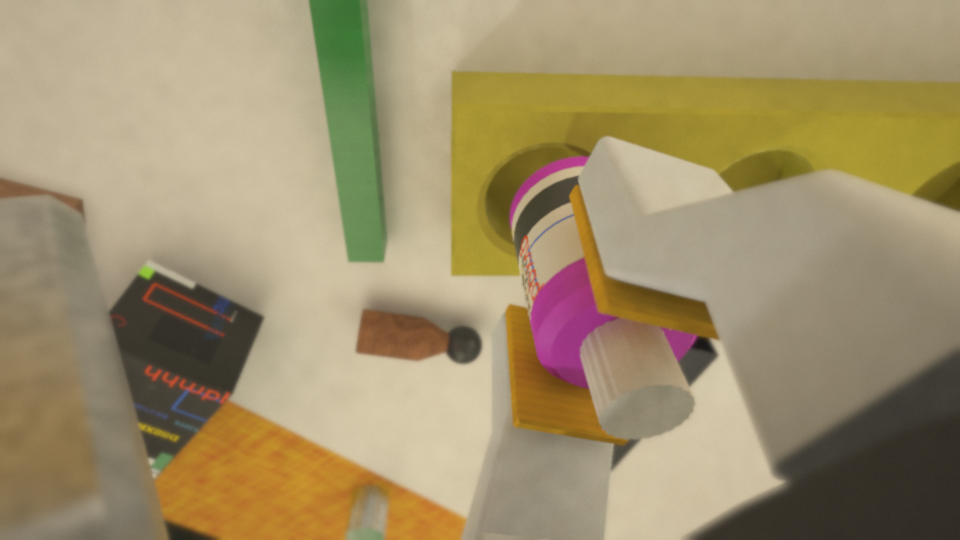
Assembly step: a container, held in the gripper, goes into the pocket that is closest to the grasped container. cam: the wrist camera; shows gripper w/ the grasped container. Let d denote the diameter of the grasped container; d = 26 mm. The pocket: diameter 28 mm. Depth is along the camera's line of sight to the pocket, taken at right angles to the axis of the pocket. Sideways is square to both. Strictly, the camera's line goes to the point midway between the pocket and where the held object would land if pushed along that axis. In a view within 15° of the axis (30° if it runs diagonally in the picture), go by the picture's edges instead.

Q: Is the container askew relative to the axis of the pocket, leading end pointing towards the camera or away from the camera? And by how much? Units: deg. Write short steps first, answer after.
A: Leading end at (569, 207)
50 mm back along its center line: (645, 408)
If it were straight, that would be at (637, 403)
The difference has a component of 6.8 px away from the camera
At about 4.23 px/mm, that's 6.8 / 4.23 = 1.6 mm
Its rear end leans asin(1.6 / 50) = 2° that way, so its leading end points towards the camera
Answer: 2° towards
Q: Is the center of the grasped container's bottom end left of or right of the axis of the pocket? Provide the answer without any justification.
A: right
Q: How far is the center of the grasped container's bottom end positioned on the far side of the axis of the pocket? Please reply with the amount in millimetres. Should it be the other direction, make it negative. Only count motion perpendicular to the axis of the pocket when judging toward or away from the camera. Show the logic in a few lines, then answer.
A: Leading end at (569, 207), pocket at (545, 206)
Gap along the axis ≈ 8.6 mm
Pushed straight in, it lands at (562, 187)
Its miss has a component of 12.9 px towards the camera
Scale that way ≈ 3.69 px/mm
Offset = 12.9 / 3.69 = 3.5 mm
Answer: -3.5
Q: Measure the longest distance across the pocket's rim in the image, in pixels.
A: 122
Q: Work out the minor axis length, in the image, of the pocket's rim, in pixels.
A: 101
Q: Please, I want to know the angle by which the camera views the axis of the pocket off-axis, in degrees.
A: 33
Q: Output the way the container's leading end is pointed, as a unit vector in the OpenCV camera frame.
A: [-0.07, -0.65, 0.76]
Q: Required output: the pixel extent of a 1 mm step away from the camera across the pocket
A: 3.6
